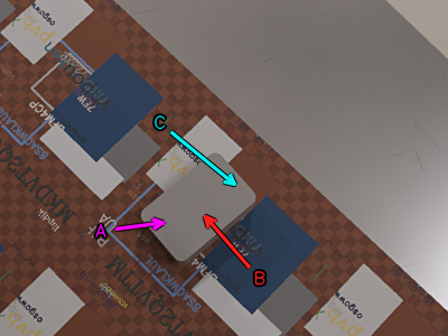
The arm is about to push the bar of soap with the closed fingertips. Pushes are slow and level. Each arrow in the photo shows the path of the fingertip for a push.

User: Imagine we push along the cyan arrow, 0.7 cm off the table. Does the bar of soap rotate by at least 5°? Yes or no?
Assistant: Yes
